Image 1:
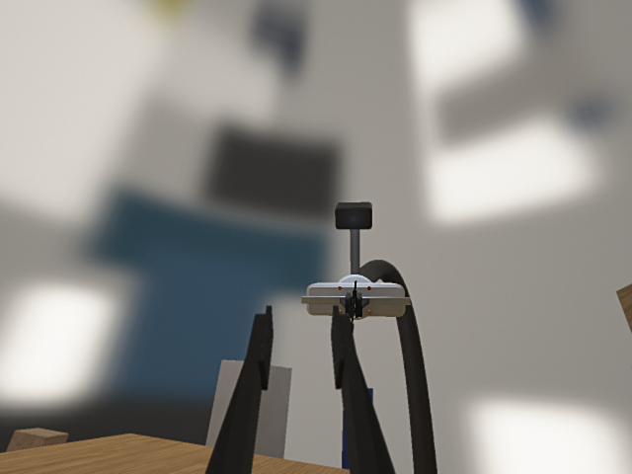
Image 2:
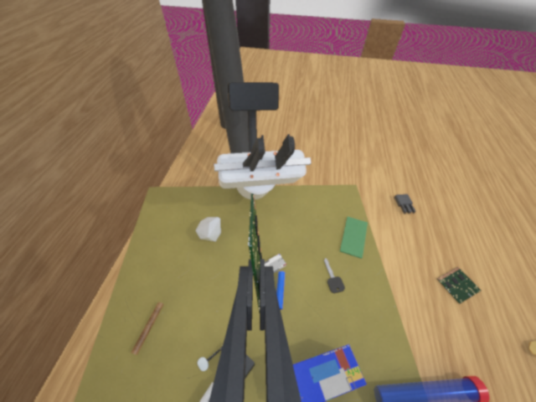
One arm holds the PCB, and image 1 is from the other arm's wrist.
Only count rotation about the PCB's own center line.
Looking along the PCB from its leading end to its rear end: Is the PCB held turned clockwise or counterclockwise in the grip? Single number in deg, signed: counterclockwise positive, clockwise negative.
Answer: -6
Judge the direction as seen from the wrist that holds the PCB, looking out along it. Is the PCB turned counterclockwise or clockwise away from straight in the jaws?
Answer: counterclockwise
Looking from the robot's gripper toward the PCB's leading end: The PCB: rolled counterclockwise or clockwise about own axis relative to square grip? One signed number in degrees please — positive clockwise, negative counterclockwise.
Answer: -6
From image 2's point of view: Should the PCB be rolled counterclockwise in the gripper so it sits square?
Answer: no
